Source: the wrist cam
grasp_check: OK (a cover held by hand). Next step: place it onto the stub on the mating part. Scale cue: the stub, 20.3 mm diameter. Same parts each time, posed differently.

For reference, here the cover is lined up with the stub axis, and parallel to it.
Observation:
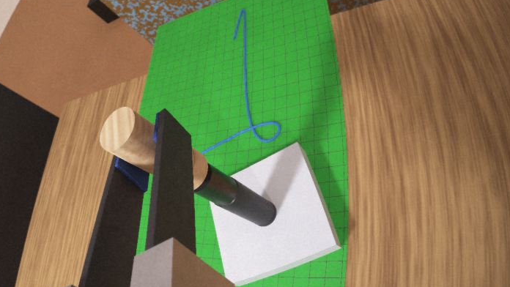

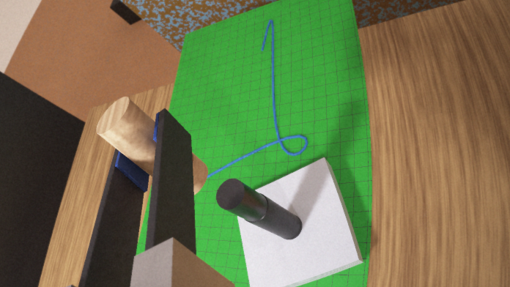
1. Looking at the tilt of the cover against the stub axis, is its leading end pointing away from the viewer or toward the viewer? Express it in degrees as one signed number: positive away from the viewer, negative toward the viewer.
-10.1

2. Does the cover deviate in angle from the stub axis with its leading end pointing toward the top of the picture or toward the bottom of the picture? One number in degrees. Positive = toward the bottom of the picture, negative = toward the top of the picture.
8.5
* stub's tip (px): (230, 193)
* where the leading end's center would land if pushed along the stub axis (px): (219, 196)
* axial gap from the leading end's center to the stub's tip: 31.4 mm
